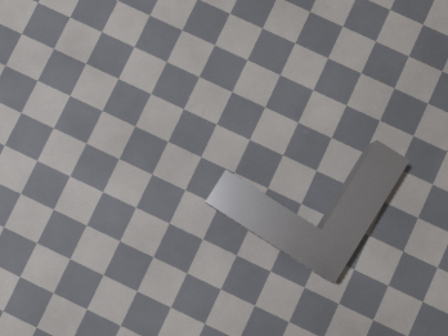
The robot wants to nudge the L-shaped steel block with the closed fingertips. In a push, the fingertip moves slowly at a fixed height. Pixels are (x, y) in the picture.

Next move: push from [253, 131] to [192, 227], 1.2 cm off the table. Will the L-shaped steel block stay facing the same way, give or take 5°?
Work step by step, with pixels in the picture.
In the picture, it goes mostly down.
The center of mass is at [312, 213].
The push's line passes left of the center of mass.
Pushing down, left of the center of mass, turns it counterclockwise.
Answer: No.
